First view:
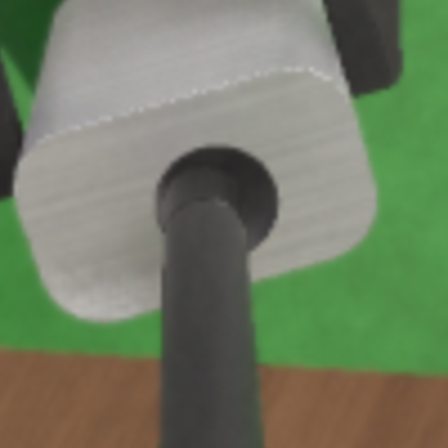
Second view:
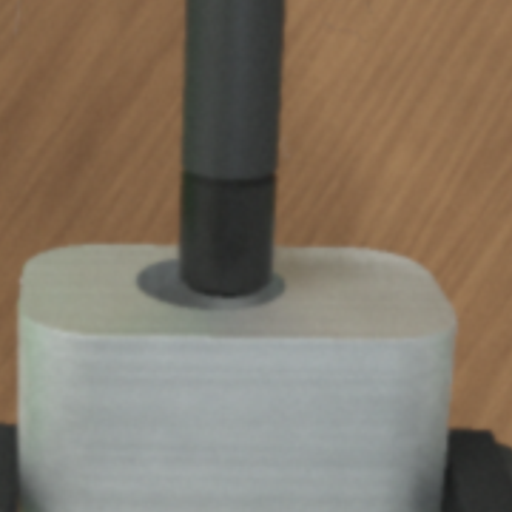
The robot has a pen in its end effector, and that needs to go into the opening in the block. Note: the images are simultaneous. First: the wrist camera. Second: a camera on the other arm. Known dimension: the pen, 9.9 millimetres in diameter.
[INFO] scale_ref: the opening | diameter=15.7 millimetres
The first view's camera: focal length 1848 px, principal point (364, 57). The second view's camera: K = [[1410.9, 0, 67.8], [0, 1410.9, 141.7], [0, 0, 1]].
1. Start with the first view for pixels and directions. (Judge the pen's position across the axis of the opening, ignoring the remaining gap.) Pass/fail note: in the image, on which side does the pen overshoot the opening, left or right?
Left
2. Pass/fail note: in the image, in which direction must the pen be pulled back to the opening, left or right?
Right
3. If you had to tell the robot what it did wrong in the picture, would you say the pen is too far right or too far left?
I'd say it's too far left.
